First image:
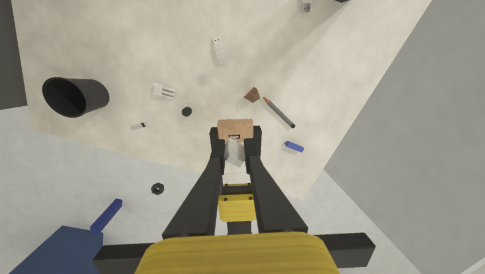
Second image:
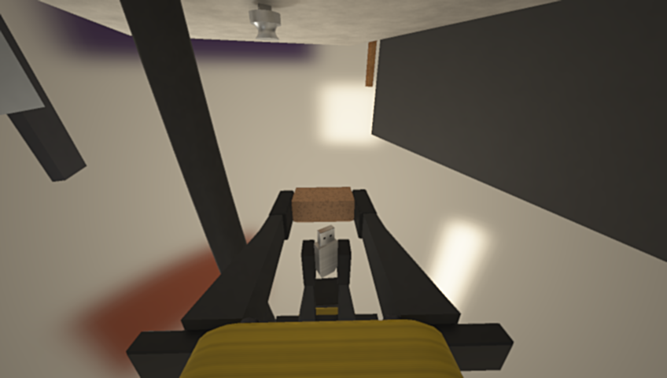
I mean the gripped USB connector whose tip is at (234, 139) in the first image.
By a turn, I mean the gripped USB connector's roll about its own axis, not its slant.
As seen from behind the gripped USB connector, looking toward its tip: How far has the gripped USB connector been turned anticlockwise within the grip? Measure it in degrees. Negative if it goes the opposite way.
-31
